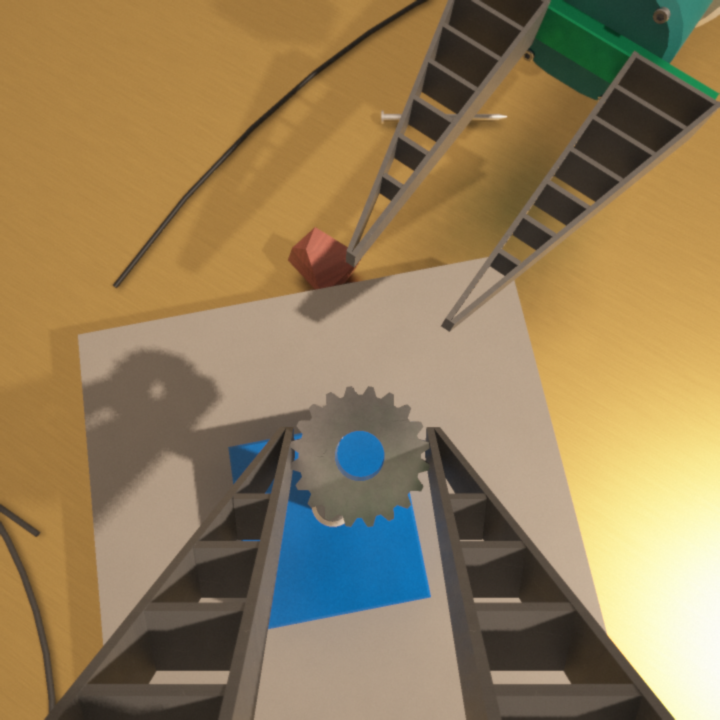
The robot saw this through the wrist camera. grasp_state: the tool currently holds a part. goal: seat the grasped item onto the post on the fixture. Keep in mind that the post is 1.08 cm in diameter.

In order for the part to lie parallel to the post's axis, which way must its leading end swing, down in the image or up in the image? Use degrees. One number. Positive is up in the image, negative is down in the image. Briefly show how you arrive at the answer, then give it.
Leading end at [360, 453]
10 mm back along its center line: [359, 456]
If it were straight, that would be at [359, 449]
The difference has a component of 6.9 px down in the image
At about 4.57 px/mm, that's 6.9 / 4.57 = 1.5 mm
Its rear end leans asin(1.5 / 10) = 9° that way, so its leading end points up in the image
Answer: -9
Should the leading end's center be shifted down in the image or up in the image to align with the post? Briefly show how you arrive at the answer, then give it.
Leading end at [360, 453], post at [332, 504]
Gap along the axis ≈ 9.9 mm
Pushed straight on, it lands at [361, 456]
Its miss has a component of 48.0 px up in the image
Scale that way ≈ 4.06 px/mm
Offset = 48.0 / 4.06 = 11.8 mm
Answer: Down
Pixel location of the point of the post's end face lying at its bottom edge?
[332, 521]
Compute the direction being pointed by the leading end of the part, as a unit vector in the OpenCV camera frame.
[0.02, 0.08, 1.00]
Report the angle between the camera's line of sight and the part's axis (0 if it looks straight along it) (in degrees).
4
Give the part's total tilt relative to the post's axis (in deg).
9
